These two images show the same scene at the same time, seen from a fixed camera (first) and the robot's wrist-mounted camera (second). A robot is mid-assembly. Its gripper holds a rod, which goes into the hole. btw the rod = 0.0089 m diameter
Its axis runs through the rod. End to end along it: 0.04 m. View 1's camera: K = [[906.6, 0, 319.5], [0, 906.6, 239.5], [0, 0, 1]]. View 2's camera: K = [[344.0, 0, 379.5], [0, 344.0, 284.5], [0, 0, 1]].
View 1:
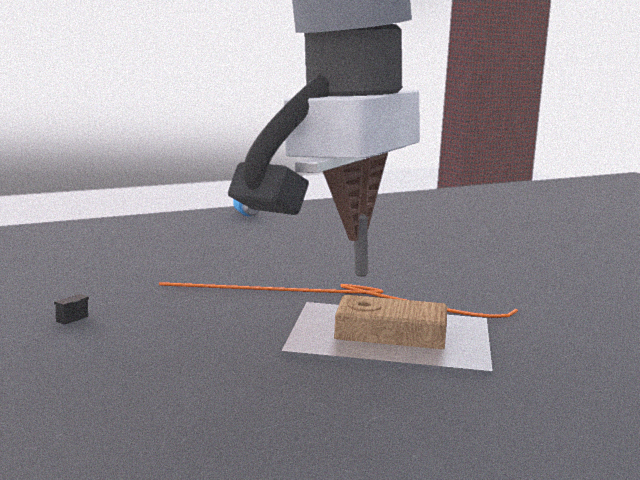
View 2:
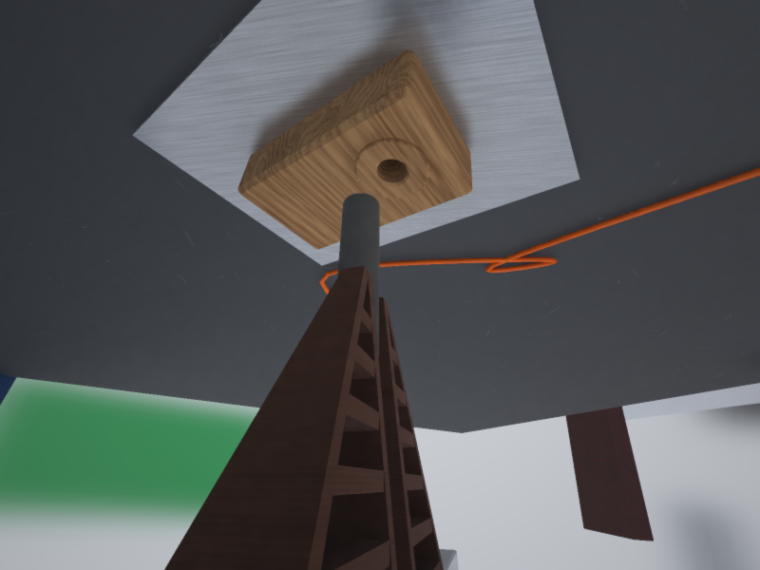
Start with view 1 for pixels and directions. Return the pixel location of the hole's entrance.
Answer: (364, 303)
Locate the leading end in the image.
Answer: (361, 275)
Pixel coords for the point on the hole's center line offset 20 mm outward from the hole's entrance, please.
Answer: (366, 275)
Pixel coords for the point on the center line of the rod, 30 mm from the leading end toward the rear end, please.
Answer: (360, 230)
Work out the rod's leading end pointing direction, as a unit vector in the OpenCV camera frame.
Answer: [0.03, 0.98, 0.21]
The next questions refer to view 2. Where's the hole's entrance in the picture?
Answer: (391, 173)
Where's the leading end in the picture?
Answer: (361, 201)
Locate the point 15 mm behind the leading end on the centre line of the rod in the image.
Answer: (359, 252)
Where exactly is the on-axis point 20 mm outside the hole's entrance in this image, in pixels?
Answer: (386, 224)
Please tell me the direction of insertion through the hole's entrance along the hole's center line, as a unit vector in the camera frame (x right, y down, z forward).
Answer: [0.09, -0.87, 0.48]
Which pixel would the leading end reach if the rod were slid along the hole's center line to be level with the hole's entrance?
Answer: (371, 137)
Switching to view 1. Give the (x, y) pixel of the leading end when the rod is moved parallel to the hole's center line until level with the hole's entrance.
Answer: (359, 309)
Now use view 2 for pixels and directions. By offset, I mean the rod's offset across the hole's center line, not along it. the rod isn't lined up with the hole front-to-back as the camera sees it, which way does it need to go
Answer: back, away from the camera
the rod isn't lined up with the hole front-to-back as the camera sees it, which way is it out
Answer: forward, toward the camera
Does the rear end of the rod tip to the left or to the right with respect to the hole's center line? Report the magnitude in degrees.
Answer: Right, 4.7°
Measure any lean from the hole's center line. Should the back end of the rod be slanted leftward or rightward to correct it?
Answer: It should be slanted leftward.
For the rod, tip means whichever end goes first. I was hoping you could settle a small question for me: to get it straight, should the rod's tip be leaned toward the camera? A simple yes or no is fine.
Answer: Yes
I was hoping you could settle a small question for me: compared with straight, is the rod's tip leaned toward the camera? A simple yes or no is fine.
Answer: No
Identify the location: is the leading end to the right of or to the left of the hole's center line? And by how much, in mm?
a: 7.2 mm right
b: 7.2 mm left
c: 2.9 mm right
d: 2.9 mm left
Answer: b
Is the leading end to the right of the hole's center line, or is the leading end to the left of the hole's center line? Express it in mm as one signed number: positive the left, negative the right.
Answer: 7.2
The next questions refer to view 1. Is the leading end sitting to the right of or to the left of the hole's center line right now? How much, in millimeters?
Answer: Left, 3.1 mm
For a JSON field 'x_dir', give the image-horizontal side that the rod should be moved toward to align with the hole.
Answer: right
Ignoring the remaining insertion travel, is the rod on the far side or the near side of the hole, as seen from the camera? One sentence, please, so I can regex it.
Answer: It is on the near side.
